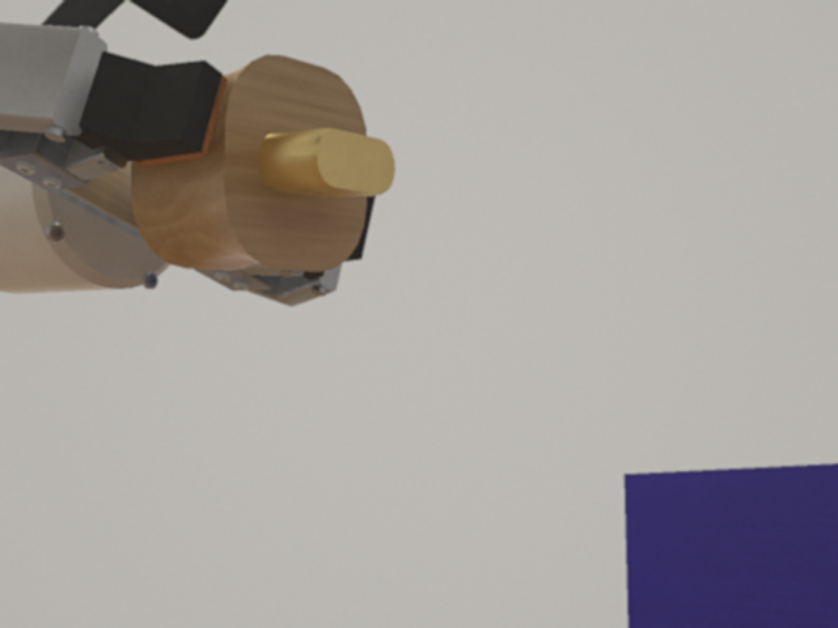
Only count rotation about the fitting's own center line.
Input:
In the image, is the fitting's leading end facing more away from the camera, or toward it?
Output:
toward

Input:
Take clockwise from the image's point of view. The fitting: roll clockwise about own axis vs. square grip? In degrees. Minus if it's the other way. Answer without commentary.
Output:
-20
